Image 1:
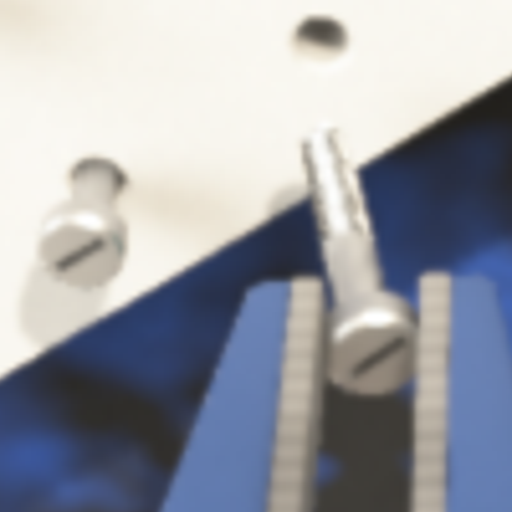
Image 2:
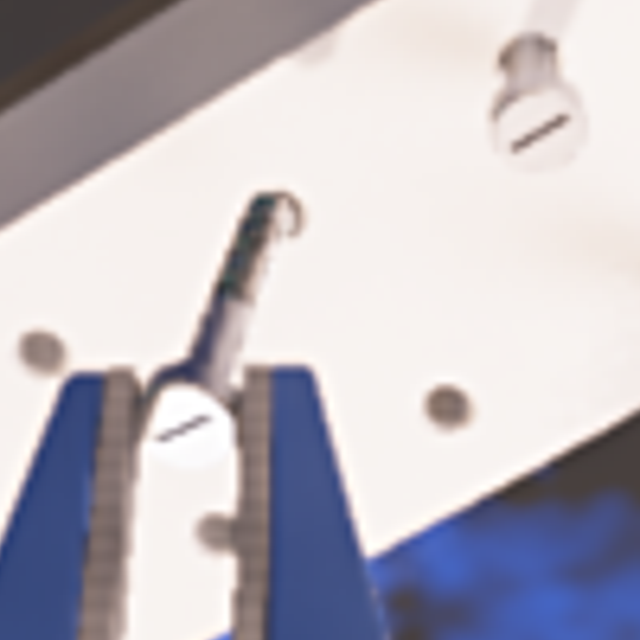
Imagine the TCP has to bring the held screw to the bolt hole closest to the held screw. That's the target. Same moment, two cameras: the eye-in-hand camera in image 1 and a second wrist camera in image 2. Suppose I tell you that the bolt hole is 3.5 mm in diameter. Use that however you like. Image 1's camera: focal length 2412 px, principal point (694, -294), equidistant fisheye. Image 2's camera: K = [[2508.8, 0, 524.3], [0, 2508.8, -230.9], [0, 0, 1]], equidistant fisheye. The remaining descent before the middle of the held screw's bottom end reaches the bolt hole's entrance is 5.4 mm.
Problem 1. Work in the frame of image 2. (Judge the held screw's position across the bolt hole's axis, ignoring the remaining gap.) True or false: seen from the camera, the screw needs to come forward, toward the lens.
False

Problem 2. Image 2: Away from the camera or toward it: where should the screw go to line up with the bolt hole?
Away from it
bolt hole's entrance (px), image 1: (322, 44)
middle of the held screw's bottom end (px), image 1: (323, 144)
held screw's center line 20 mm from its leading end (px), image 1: (372, 342)
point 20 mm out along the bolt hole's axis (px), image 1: (300, 230)
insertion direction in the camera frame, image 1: [-0.07, -0.40, 0.92]
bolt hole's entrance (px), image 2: (275, 214)
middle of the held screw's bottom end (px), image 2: (269, 208)
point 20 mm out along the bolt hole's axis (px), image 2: (270, 414)
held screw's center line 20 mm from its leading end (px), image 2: (189, 412)
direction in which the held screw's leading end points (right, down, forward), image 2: [0.12, -0.39, 0.91]
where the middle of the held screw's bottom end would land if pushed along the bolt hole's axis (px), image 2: (270, 160)
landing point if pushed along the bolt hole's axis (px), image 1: (328, 97)
